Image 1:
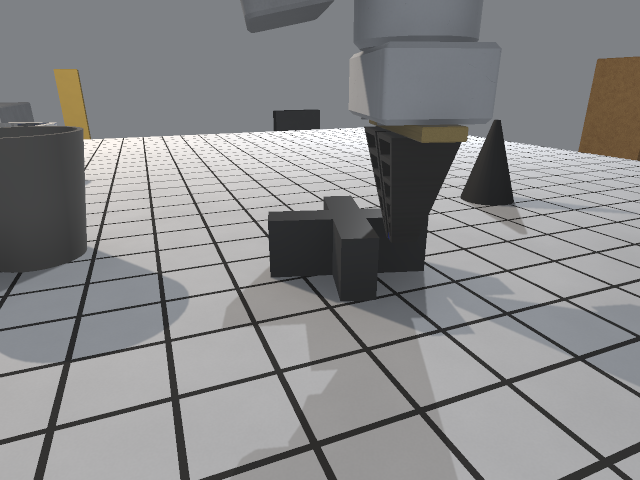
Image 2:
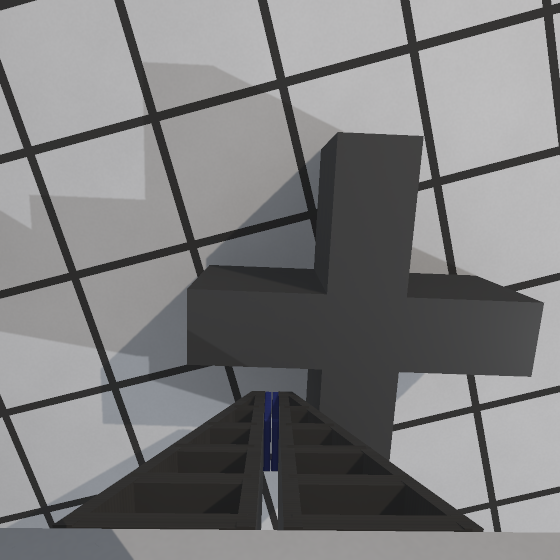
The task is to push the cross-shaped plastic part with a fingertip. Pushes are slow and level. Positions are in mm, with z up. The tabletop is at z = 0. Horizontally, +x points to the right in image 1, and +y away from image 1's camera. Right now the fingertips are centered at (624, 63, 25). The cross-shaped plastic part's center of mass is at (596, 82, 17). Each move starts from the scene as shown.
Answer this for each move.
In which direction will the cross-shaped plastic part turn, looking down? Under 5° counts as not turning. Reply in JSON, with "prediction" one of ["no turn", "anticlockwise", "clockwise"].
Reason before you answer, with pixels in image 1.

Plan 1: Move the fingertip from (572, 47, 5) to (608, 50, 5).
Center of mass: (346, 241)
Path: (304, 286) to (372, 283)
Looking along the push, its line passes 32 mm right of the center of mass.
Pushing on the right turns it counterclockwise.
Answer: {"prediction": "anticlockwise"}

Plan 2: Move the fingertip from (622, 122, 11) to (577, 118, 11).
Center of mass: (346, 241)
Path: (380, 228) to (314, 231)
Looking along the push, its line passes 38 mm right of the center of mass.
Pushing on the right turns it counterclockwise.
Answer: {"prediction": "anticlockwise"}

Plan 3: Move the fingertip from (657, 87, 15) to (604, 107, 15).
Center of mass: (346, 241)
Path: (447, 240) to (356, 230)
Looking along the push, its line passes 27 mm right of the center of mass.
Pushing on the right turns it counterclockwise.
Answer: {"prediction": "anticlockwise"}

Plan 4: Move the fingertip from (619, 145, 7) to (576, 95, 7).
Center of mass: (346, 241)
Path: (372, 223) to (312, 248)
Looking along the push, its line passes 24 mm right of the center of mass.
Pushing on the right turns it counterclockwise.
Answer: {"prediction": "anticlockwise"}

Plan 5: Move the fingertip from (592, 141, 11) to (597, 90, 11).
Center of mass: (346, 241)
Path: (335, 220) to (346, 245)
Looking along the push, its line passes 1 mm left of the center of mass.
That leaves almost no lever to turn it.
Answer: {"prediction": "no turn"}
